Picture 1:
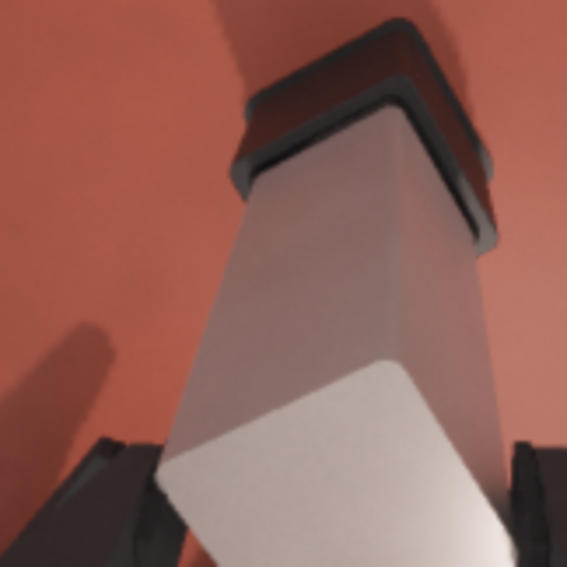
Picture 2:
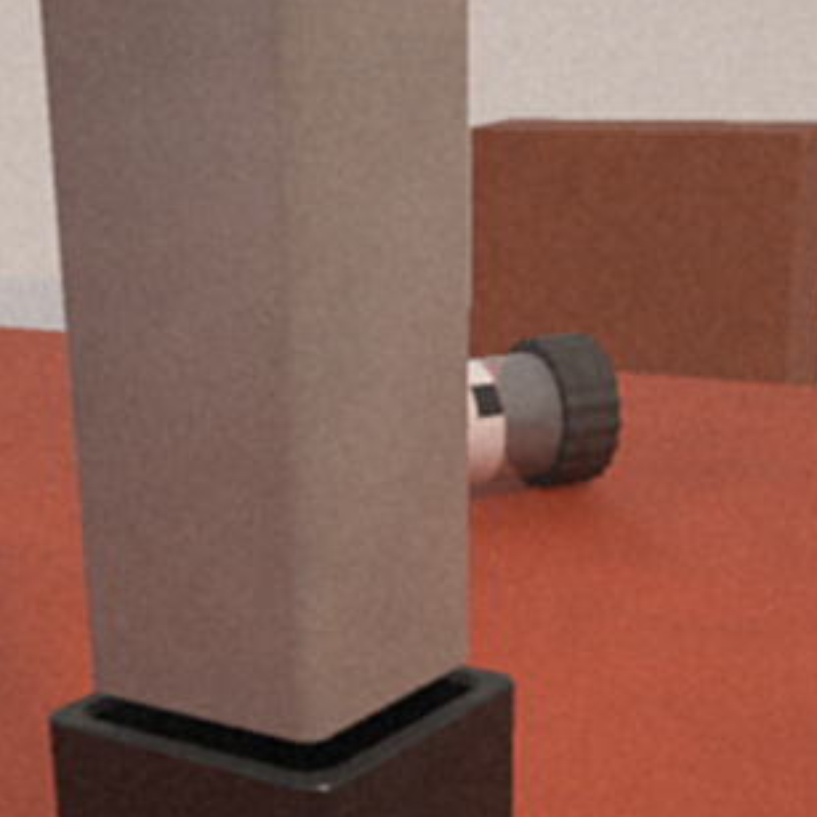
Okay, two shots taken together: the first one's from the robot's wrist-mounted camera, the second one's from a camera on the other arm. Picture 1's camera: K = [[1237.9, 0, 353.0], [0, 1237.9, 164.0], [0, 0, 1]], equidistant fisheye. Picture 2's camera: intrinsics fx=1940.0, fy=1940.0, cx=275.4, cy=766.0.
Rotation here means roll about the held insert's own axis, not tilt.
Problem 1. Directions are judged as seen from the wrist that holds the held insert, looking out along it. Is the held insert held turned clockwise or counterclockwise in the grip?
Counterclockwise
